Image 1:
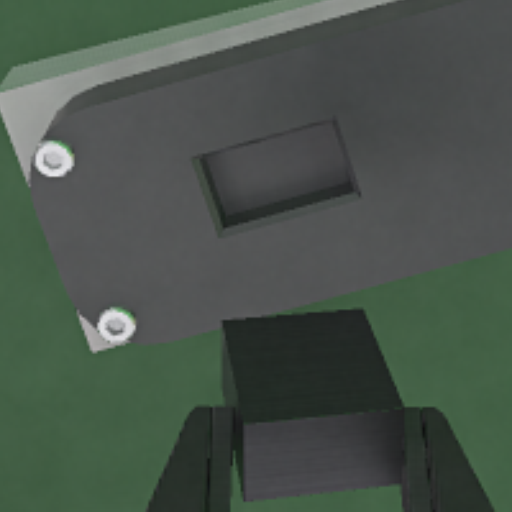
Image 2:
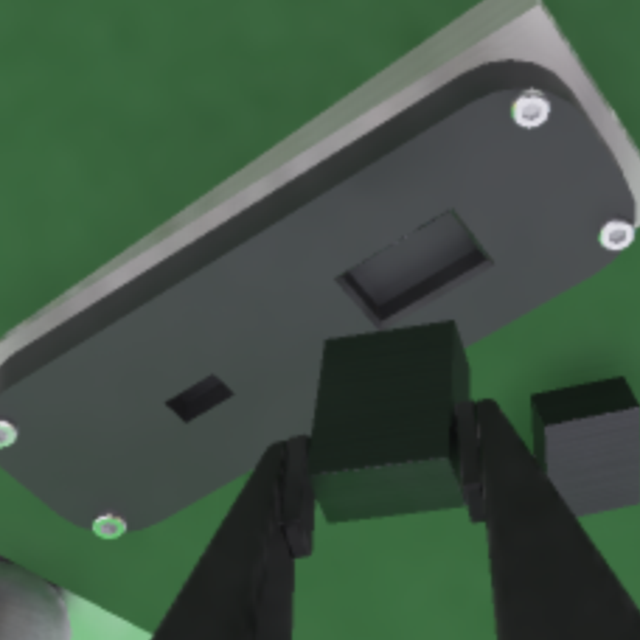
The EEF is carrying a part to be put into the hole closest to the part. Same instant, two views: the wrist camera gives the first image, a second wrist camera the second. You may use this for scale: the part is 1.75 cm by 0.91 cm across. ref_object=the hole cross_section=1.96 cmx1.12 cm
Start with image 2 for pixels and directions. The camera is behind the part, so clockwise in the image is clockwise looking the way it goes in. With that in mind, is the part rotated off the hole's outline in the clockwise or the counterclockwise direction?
It's rotated off in the clockwise direction.
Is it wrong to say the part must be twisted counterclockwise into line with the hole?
No
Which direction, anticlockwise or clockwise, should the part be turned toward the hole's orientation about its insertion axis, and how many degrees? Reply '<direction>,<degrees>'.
anticlockwise,18
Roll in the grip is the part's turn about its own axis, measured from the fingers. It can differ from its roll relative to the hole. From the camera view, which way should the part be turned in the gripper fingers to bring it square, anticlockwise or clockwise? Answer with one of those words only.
clockwise
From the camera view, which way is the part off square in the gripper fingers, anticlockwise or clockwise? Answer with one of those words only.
anticlockwise
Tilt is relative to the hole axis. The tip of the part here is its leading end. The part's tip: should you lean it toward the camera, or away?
away
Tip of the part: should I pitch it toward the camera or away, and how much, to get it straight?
Away, 4°
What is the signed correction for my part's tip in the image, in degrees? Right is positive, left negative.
-11°
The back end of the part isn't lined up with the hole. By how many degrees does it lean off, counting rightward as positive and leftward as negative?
-11°
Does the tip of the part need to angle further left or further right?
Further left
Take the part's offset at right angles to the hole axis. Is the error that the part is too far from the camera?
No
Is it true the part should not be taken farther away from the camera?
No
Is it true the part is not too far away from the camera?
Yes
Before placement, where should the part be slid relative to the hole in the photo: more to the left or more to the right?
It should be slid more to the right.
